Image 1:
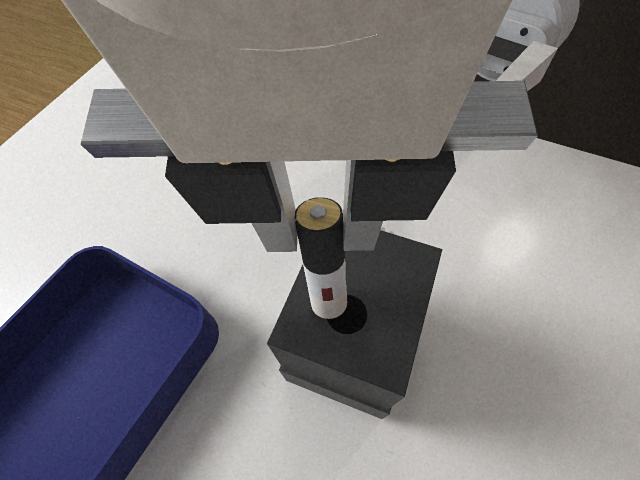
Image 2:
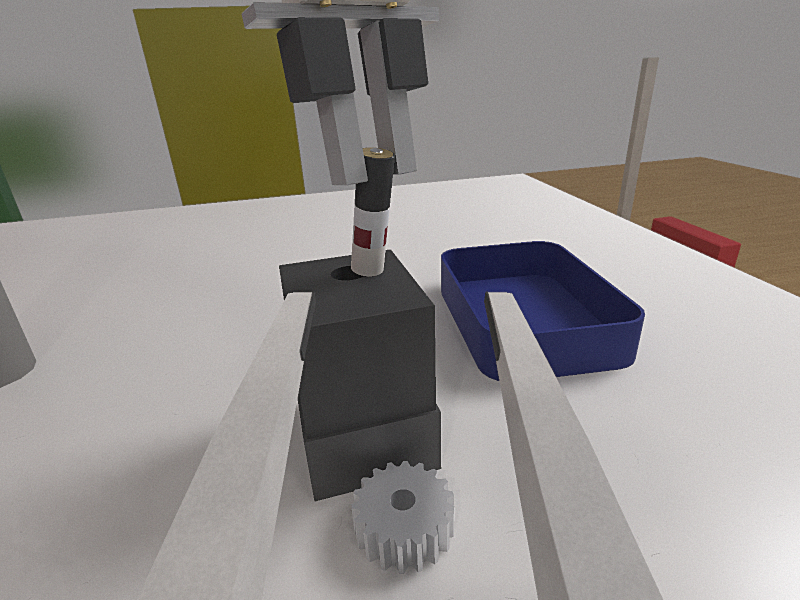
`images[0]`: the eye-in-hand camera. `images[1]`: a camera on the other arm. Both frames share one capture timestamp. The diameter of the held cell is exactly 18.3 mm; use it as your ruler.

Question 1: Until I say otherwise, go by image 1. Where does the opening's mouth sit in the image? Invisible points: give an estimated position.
x=346, y=313

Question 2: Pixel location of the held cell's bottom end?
x=329, y=302

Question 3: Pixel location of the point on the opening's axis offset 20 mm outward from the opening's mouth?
x=348, y=300

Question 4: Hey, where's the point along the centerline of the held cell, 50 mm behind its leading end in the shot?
x=321, y=239

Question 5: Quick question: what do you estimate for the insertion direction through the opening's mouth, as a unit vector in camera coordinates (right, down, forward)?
[0.01, 0.49, 0.87]

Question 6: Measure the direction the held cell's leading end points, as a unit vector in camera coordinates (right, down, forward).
[0.06, 0.64, 0.77]

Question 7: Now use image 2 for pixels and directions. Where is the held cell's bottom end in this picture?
x=367, y=268

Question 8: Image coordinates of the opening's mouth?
x=349, y=272

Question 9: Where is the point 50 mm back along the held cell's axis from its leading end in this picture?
x=374, y=182

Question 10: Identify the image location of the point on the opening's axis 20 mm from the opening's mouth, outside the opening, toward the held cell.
x=345, y=238

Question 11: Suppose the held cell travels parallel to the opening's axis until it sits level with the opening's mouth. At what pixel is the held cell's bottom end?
x=367, y=271

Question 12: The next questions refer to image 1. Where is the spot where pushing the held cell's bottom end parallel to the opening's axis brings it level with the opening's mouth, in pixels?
x=329, y=304

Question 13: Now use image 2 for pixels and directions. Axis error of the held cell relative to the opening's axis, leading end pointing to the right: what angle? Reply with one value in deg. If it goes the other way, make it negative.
-8

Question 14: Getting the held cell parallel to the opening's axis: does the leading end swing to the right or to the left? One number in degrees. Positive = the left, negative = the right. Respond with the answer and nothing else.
-8

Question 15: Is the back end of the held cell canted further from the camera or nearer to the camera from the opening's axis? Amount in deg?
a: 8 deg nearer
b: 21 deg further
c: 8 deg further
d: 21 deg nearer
a

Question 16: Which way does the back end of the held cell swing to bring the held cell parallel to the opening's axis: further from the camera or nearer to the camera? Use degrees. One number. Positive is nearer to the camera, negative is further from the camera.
-8

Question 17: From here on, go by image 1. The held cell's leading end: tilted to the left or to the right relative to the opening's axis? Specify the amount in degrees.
Right, 3 deg

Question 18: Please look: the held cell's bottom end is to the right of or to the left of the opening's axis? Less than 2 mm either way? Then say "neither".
Left
